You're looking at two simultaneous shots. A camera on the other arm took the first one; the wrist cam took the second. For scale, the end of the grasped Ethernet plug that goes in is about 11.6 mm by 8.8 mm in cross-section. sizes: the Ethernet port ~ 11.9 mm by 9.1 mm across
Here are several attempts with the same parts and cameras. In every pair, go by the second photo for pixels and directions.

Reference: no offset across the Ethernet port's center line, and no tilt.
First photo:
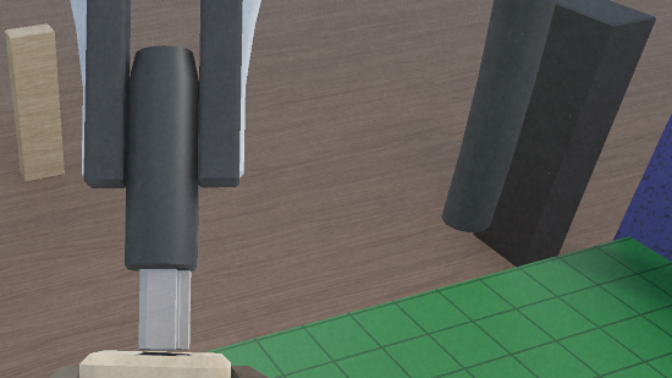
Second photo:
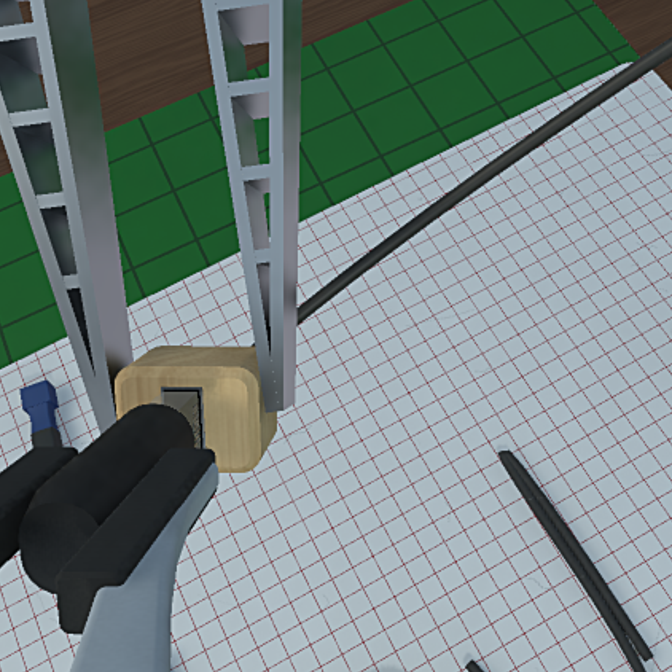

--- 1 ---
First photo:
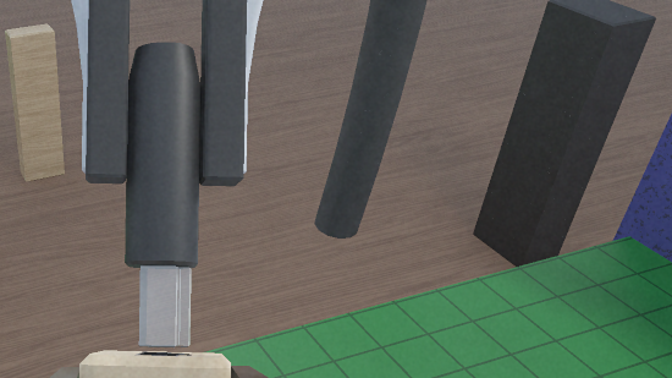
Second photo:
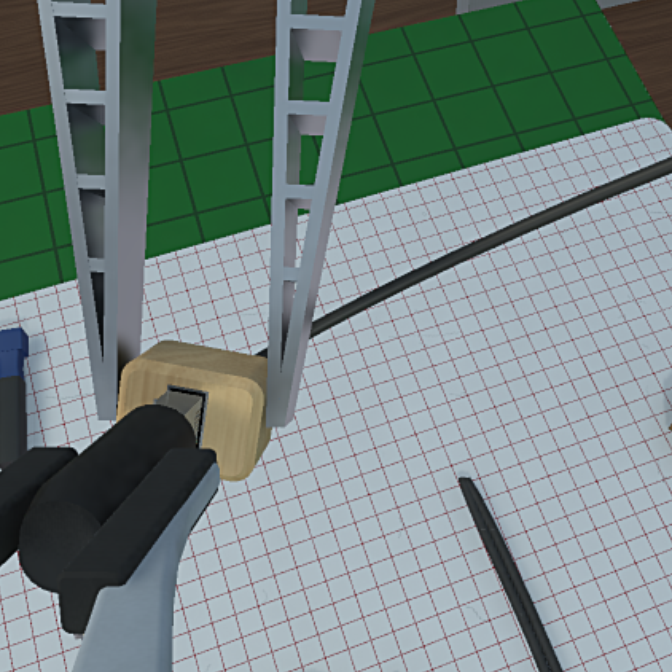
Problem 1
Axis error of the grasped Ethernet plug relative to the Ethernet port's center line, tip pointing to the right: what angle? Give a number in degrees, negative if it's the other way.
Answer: 0
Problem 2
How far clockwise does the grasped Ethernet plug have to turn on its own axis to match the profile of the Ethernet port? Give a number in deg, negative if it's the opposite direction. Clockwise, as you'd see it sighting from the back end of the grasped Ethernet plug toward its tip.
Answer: 0
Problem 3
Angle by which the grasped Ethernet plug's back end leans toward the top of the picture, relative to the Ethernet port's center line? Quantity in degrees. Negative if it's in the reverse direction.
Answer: 0
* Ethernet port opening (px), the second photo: (184, 420)
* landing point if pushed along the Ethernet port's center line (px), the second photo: (183, 419)
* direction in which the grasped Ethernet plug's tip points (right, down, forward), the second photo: [0.01, -0.22, 0.97]

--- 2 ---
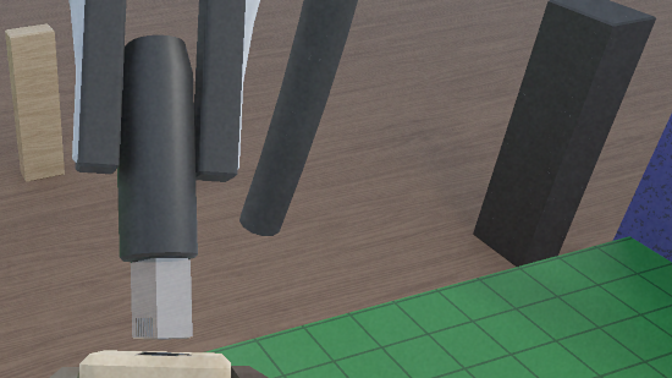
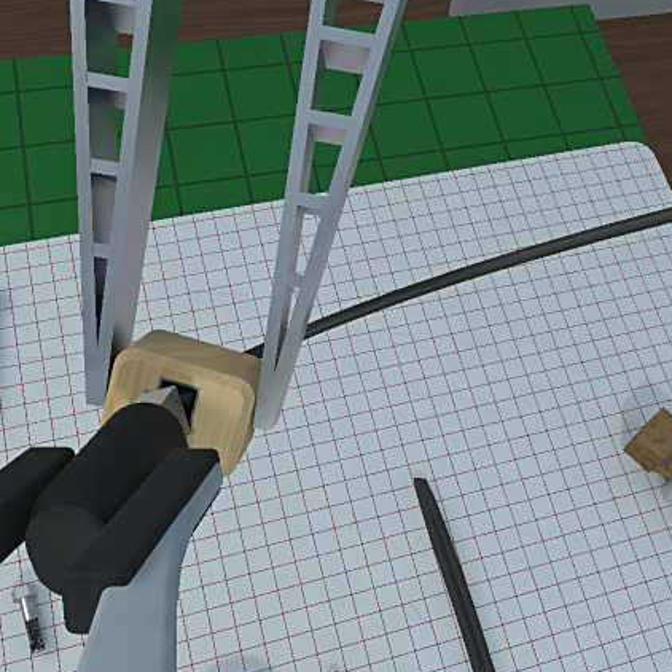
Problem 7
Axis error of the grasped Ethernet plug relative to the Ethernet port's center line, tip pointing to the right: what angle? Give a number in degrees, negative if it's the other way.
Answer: -2
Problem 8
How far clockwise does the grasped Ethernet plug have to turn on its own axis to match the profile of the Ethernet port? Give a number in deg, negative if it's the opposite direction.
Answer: 31
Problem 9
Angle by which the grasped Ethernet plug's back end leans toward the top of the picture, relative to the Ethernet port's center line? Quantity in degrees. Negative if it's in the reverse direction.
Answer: -1
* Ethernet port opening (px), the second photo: (173, 413)
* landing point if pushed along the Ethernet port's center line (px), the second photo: (172, 413)
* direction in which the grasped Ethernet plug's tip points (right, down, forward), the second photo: [-0.05, -0.25, 0.97]

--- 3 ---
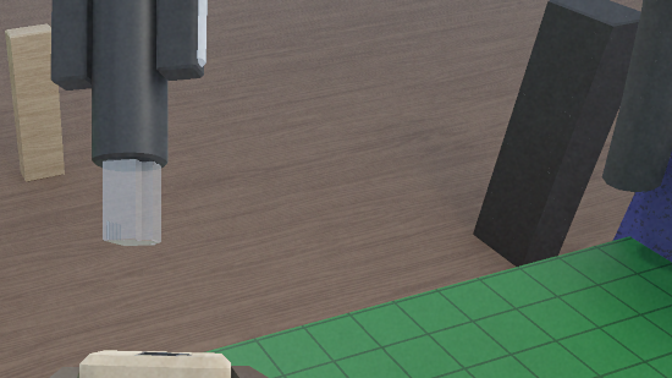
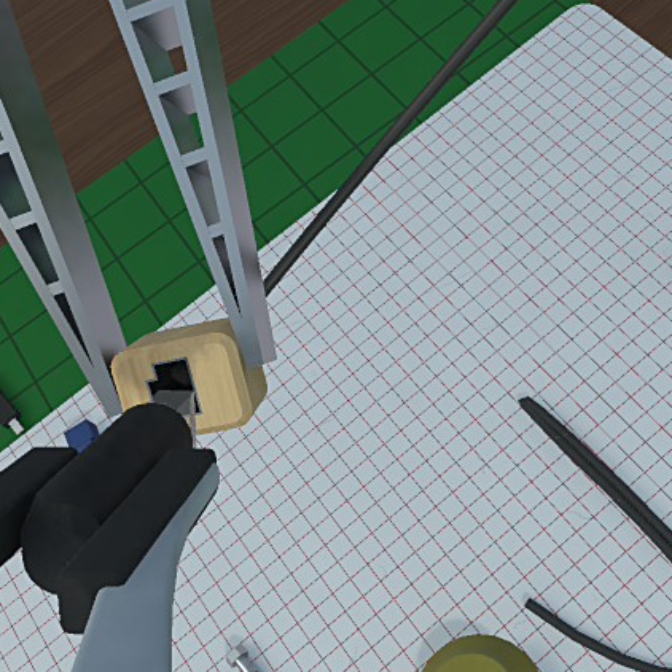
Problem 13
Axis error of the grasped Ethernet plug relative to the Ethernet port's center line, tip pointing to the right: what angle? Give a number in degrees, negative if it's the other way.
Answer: -1
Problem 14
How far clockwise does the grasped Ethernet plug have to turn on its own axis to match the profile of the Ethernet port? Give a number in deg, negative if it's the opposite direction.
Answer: -13
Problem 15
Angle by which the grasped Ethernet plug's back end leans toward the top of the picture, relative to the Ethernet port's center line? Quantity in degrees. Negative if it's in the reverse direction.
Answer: 0
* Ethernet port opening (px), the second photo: (177, 388)
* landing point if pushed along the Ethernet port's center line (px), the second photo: (206, 388)
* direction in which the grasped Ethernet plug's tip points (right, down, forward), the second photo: [0.00, -0.24, 0.97]
